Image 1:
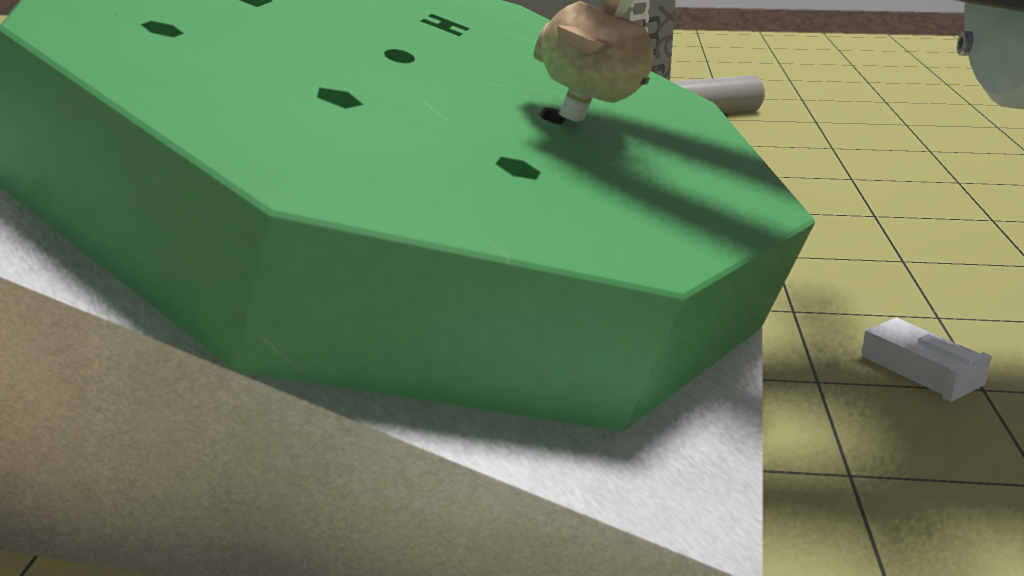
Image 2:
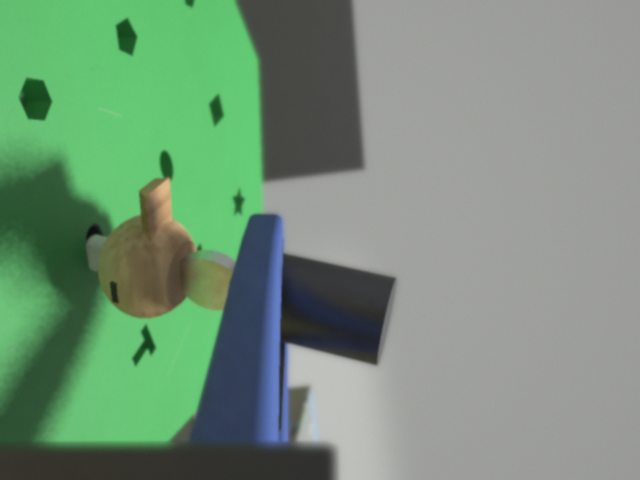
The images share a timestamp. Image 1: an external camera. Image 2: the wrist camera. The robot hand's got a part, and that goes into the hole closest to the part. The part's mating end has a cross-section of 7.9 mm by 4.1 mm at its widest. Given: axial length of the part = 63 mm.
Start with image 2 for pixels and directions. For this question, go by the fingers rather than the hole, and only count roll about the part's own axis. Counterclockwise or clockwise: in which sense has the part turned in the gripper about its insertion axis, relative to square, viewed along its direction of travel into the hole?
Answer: Clockwise
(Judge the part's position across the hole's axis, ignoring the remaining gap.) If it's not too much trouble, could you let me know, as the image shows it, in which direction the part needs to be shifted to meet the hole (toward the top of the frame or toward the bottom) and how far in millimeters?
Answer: Toward the top of the frame, 2 mm
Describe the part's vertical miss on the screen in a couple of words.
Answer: Too far down
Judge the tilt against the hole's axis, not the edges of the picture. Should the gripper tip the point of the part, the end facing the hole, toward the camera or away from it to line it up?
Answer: Away from it
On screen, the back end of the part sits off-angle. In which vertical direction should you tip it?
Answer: Up
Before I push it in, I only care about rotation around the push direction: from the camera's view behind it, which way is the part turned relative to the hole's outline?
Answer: Clockwise
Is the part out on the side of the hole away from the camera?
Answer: No
